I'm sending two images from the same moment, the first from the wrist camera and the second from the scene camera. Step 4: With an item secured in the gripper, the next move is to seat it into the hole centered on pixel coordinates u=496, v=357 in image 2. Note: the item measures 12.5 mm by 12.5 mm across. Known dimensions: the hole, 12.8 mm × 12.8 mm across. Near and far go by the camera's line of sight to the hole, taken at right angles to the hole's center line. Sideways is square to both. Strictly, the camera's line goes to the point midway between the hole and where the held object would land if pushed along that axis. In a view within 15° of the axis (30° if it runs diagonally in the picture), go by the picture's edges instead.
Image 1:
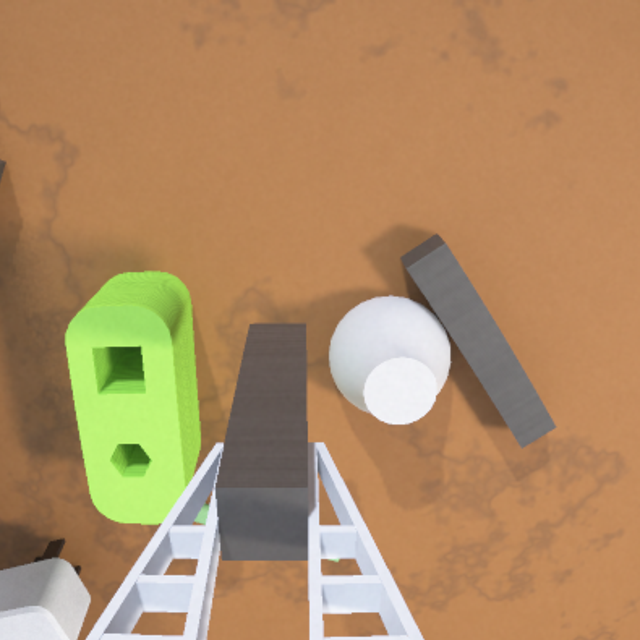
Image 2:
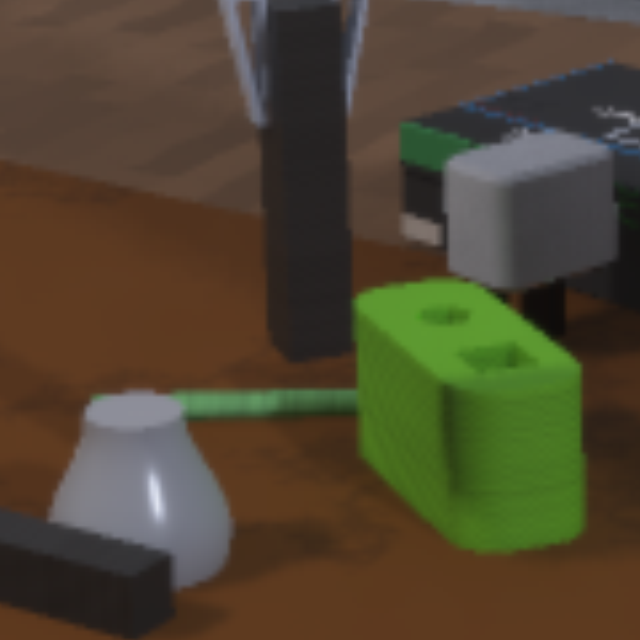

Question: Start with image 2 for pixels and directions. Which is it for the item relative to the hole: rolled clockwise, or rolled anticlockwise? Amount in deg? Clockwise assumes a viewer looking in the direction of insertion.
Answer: 0°
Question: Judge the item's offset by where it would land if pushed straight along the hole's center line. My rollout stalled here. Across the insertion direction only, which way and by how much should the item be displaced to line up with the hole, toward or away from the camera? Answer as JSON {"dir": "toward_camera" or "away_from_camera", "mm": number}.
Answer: {"dir": "away_from_camera", "mm": 23}
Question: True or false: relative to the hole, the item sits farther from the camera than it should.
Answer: False
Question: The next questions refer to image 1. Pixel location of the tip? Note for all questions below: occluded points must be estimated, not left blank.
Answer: (278, 349)
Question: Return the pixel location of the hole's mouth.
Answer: (119, 370)
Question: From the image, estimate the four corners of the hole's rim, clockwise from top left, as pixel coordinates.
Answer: (91, 347), (141, 346), (146, 393), (98, 394)
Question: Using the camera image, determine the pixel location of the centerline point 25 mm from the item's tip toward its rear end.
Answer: (274, 397)
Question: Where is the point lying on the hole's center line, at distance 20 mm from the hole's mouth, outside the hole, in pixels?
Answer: (98, 405)
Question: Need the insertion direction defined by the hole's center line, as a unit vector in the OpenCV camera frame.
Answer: [0.00, -0.48, 0.88]
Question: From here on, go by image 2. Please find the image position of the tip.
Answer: (311, 347)
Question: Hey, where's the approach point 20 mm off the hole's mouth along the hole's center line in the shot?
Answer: (493, 257)
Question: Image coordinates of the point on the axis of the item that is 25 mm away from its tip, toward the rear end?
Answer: (306, 219)
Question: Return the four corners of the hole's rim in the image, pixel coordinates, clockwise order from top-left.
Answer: (452, 351), (513, 342), (540, 363), (478, 373)
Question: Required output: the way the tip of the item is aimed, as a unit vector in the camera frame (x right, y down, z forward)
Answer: [0.06, 0.98, 0.20]
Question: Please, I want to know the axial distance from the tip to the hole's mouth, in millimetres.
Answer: 11 mm
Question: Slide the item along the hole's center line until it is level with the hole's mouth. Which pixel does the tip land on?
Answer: (314, 404)
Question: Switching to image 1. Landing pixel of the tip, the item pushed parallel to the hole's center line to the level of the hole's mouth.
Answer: (280, 332)
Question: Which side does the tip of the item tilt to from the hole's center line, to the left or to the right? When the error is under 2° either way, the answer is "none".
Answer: none
